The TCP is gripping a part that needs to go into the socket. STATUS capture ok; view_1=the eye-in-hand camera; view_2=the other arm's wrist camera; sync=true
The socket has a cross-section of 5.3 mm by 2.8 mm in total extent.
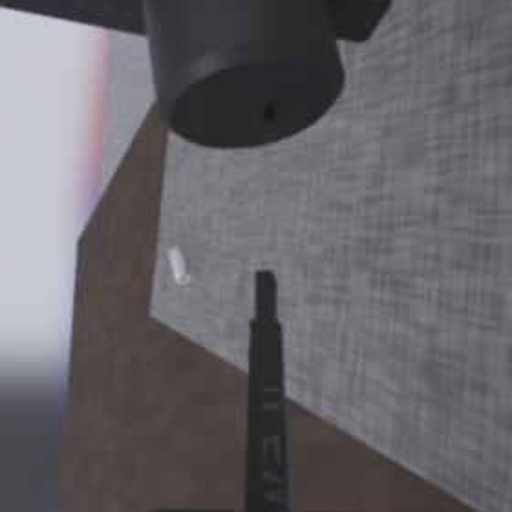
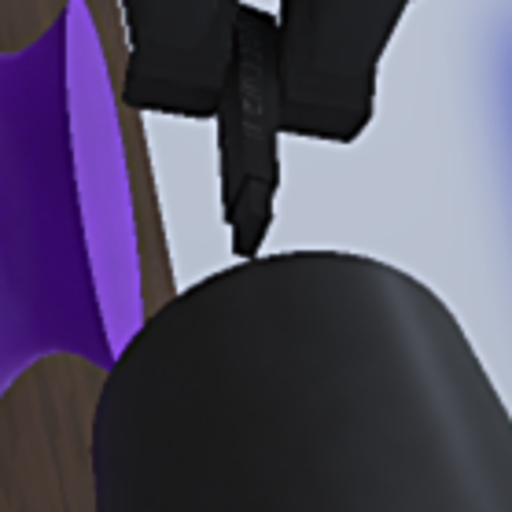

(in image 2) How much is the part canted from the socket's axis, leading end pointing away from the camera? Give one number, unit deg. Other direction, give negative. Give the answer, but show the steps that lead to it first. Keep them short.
Leading end at (252, 237)
50 mm back along its center line: (244, 41)
If it were straight, that would be at (179, 24)
The difference has a component of 33.6 px further from the camera
At about 7.33 px/mm, that's 33.6 / 7.33 = 4.6 mm
Its tail end leans asin(4.6 / 50) = 5° that way, so its leading end points nearer to the camera
Answer: -5

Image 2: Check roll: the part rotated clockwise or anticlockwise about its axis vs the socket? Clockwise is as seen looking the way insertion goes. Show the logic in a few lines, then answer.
Across its leading end, its midline runs from (241, 233) to (263, 241)
Matched to the socket, that would run from (240, 237) to (264, 237)
So it's rolled about 23° anticlockwise
Answer: anticlockwise

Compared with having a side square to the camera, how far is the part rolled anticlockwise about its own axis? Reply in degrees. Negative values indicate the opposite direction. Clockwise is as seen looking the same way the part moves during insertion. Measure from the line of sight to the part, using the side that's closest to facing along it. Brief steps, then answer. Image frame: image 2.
Across its leading end, its midline runs from (241, 233) to (263, 241)
Square to the camera, that would run from (240, 237) to (264, 236)
So it's rolled about 25° anticlockwise
Answer: 25

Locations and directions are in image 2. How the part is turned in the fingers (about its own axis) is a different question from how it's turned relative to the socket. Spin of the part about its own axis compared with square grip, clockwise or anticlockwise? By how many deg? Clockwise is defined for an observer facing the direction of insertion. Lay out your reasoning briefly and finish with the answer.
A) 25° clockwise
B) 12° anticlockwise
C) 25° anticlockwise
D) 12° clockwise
Across its leading end, its midline runs from (241, 233) to (263, 241)
Square in the fingers, that would run from (240, 235) to (264, 239)
So it's rolled about 12° anticlockwise
Answer: B

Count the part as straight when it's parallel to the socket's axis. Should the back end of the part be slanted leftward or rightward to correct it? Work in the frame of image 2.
It should be slanted leftward.

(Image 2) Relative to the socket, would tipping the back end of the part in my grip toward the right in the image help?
No
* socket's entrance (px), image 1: (272, 113)
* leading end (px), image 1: (266, 274)
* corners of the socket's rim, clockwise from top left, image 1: (267, 104), (286, 103), (276, 122), (258, 123)
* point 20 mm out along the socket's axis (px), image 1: (298, 241)
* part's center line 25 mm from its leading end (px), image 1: (267, 482)
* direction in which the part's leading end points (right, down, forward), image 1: [0.02, -0.93, 0.36]
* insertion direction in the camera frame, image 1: [-0.15, -0.91, 0.38]
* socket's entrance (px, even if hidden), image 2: (239, 429)
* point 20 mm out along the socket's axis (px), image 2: (199, 272)
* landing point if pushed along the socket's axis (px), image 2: (314, 417)
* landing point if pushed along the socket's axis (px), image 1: (236, 113)
